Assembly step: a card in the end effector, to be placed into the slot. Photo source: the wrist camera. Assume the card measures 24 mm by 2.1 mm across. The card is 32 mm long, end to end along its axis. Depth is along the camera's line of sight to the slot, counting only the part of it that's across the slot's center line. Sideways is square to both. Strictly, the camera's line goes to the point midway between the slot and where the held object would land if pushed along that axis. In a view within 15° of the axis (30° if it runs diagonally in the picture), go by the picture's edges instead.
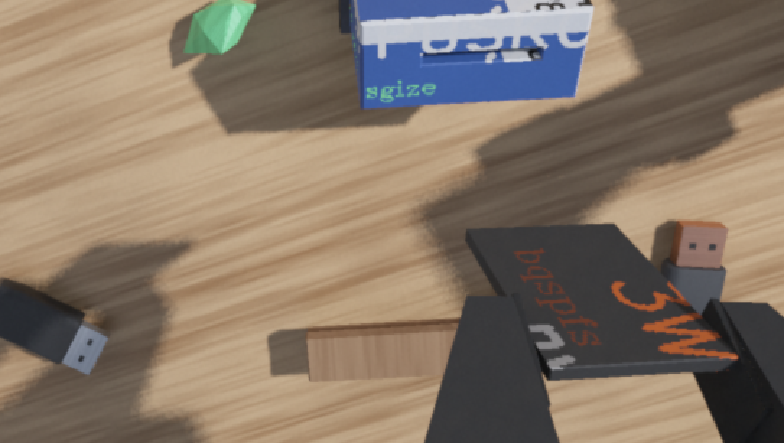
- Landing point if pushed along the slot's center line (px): (478, 43)
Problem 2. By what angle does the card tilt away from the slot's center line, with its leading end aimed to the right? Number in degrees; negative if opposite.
-12
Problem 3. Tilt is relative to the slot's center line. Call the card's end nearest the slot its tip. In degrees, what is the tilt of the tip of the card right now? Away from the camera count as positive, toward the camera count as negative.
+13°
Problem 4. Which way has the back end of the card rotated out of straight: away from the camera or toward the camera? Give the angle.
Toward the camera, 13°
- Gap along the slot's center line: 5.12 cm
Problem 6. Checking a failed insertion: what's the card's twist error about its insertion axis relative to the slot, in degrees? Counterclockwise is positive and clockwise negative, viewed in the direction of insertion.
-6°
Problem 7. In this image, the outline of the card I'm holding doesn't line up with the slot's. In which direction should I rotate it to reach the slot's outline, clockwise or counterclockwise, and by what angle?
Counterclockwise, 6°.
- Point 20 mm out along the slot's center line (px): (502, 118)
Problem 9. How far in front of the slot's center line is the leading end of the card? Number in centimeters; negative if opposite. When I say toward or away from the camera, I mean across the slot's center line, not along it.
0.35
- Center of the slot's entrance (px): (482, 56)
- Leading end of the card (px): (539, 230)
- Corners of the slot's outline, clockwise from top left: (422, 54), (543, 47), (541, 58), (422, 65)
